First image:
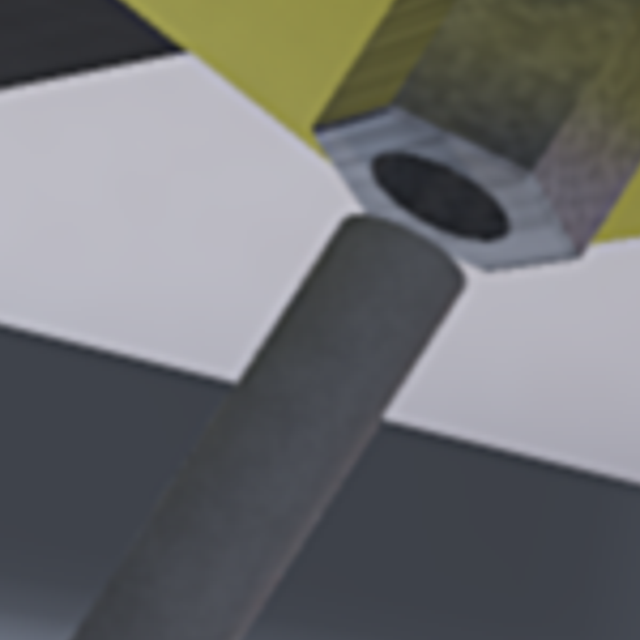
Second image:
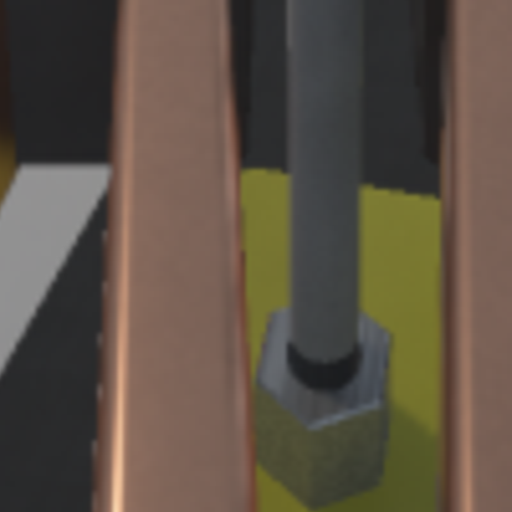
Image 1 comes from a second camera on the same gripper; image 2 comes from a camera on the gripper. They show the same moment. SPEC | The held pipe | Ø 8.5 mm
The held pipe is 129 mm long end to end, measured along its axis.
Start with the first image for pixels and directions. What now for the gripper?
It's lined up and straight, so slide it straight in.
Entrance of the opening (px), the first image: (439, 197)
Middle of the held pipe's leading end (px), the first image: (402, 254)
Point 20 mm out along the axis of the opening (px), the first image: (264, 467)
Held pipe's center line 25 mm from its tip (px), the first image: (183, 594)
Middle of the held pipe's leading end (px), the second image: (324, 328)
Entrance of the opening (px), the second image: (324, 354)
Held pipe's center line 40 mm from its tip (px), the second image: (325, 61)
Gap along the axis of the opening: 4.3 mm
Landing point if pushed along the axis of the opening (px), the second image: (324, 355)
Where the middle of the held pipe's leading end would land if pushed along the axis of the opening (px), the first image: (439, 197)
